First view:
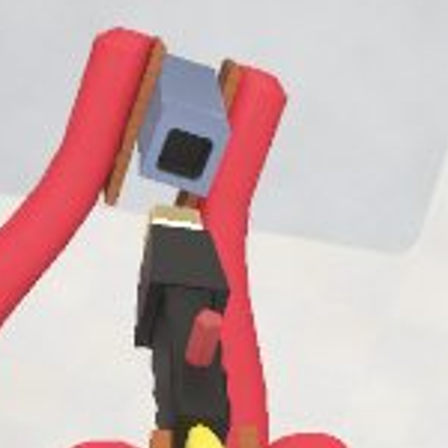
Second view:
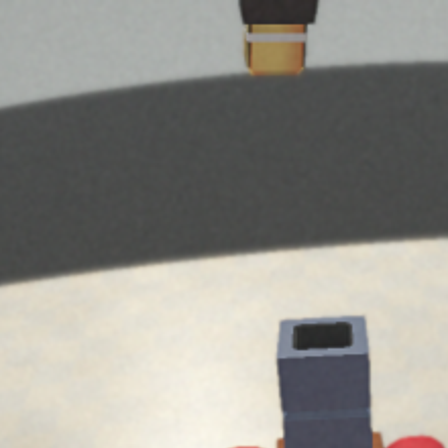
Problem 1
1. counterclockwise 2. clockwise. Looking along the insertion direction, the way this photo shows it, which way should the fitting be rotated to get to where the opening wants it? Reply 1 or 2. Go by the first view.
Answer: 2
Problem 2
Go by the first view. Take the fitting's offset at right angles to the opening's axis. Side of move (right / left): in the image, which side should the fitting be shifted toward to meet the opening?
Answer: Right
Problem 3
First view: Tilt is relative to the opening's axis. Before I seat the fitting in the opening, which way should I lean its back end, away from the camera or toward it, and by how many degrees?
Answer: Toward the camera, by 13 degrees.
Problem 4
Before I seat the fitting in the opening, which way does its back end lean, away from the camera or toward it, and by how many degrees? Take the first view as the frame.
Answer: Away from the camera, by 13 degrees.
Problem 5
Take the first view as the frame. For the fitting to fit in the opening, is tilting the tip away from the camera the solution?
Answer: Yes
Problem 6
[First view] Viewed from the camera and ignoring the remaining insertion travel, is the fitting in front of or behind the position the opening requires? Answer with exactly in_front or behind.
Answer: in_front
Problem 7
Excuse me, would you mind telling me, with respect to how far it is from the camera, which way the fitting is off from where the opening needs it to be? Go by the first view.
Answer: Too near the camera
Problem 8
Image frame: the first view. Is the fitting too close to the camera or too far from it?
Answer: Too close
